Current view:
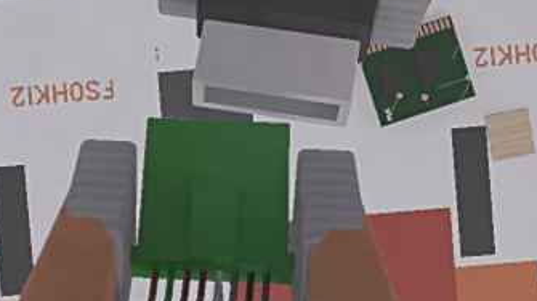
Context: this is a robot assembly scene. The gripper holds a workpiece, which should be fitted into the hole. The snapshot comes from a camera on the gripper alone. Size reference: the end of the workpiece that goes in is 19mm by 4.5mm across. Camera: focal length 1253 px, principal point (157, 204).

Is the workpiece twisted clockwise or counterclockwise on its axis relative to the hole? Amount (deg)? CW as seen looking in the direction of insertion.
0°
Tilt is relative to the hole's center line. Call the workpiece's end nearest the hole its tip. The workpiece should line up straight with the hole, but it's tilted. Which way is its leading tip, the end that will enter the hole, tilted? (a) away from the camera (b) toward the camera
a
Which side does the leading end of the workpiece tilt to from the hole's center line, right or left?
Left
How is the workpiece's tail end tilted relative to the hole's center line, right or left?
Right
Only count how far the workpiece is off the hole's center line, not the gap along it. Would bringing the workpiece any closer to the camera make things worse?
Yes
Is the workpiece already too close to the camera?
Yes
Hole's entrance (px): (270, 103)
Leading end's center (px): (218, 128)
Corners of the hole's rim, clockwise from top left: (203, 85), (339, 105), (336, 121), (203, 101)
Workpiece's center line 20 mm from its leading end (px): (212, 257)
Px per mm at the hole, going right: 7.1
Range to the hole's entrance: 17.9 cm
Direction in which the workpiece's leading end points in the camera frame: [0.06, -0.85, 0.52]
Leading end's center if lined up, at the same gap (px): (261, 155)
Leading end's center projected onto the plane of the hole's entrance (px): (227, 74)
